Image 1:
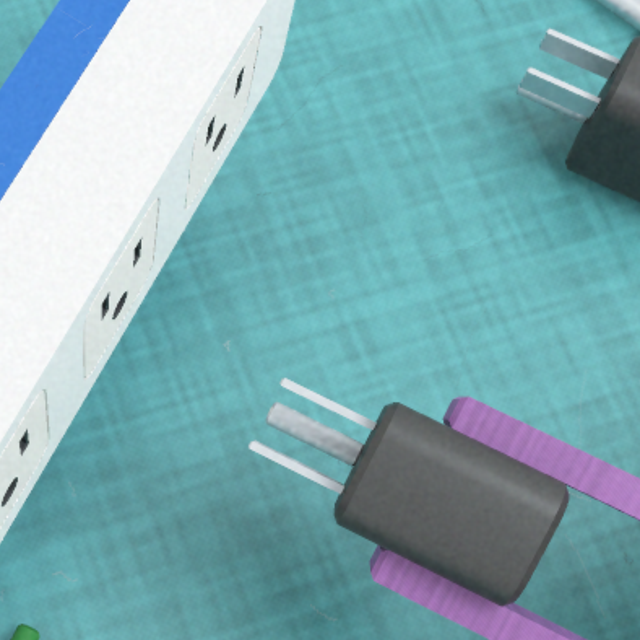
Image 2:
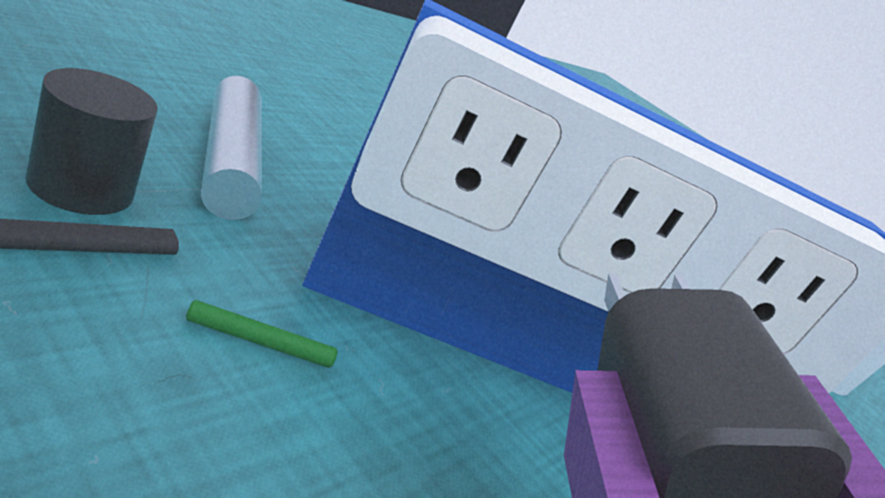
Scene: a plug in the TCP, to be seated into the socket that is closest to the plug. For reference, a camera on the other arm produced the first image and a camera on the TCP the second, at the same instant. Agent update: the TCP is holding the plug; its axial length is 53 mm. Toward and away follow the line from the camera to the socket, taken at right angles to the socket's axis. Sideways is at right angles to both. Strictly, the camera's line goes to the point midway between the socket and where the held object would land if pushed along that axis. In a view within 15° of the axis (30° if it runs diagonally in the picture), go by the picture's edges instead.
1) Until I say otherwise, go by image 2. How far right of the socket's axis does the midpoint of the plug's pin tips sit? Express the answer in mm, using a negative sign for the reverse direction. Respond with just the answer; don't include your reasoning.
-7

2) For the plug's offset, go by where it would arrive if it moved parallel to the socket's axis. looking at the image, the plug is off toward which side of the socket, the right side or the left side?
the left side

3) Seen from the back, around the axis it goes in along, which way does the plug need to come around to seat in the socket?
Clockwise

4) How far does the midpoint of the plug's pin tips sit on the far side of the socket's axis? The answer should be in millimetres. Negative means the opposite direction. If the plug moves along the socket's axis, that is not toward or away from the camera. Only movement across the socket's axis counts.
-4

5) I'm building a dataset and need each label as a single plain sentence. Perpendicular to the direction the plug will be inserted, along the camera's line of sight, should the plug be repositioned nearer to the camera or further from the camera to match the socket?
It should be repositioned further from the camera.
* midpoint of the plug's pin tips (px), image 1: [267, 412]
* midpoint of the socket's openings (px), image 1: [120, 292]
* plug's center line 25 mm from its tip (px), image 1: [390, 472]
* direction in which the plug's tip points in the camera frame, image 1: [-0.88, -0.45, 0.13]
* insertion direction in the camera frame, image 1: [-0.88, -0.45, 0.14]
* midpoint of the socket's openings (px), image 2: [636, 230]
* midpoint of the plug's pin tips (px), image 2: [638, 308]
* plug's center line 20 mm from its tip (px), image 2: [666, 372]
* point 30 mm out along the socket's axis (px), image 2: [670, 295]
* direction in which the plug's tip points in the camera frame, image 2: [0.01, -0.49, 0.87]
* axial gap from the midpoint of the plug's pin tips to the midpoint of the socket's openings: 35 mm
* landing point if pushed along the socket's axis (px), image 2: [604, 229]
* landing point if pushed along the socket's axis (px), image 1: [102, 329]
